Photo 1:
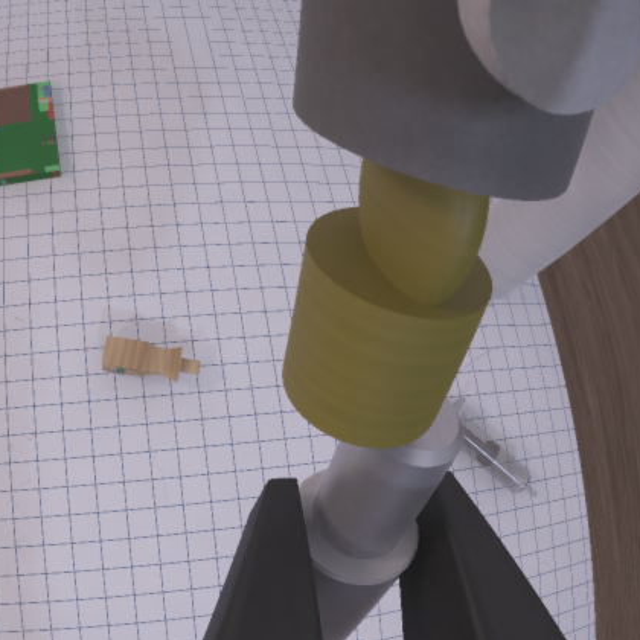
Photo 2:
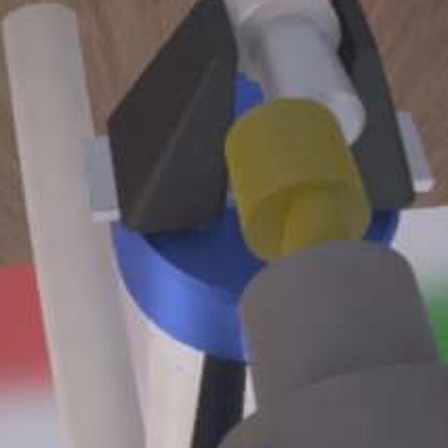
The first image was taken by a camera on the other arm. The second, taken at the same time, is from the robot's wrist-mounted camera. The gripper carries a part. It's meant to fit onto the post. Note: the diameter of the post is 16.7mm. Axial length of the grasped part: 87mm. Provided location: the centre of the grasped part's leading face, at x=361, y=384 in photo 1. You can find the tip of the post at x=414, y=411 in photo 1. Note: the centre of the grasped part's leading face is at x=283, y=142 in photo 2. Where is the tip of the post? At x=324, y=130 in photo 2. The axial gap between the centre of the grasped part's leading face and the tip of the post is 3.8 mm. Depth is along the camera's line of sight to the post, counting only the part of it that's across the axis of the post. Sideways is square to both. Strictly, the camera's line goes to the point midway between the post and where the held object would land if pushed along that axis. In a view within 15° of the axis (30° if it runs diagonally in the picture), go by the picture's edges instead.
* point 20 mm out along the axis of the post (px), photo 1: x=467, y=295
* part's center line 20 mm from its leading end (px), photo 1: x=401, y=256
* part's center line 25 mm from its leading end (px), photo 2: x=314, y=248
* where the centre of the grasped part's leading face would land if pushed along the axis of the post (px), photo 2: x=278, y=128
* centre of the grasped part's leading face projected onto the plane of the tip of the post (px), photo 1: x=353, y=404

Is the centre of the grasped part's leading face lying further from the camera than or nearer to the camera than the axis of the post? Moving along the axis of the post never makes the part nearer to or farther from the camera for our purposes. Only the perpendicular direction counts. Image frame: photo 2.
nearer

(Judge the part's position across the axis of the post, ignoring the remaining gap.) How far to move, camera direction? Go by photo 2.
4.6 mm away from the camera.

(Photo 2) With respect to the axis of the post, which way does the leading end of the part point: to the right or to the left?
right

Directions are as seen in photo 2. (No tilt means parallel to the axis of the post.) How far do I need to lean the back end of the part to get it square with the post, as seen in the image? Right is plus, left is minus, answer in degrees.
2°

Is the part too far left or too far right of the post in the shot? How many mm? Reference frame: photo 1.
Left, 8.1 mm
